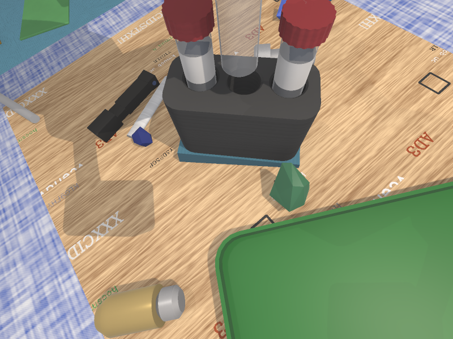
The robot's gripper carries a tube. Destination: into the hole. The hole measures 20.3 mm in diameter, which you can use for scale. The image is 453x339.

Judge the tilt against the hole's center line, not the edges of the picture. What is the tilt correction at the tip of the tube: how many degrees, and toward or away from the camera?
2° away from the camera
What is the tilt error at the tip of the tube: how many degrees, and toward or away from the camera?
2° toward the camera
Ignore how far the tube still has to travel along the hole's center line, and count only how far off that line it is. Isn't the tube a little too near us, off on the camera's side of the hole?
Yes
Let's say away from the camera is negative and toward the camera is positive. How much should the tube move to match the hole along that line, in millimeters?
-8.4 mm
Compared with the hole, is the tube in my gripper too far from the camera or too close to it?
It's too close to the camera.
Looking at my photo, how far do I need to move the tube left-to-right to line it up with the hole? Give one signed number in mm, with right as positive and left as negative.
+2.7 mm
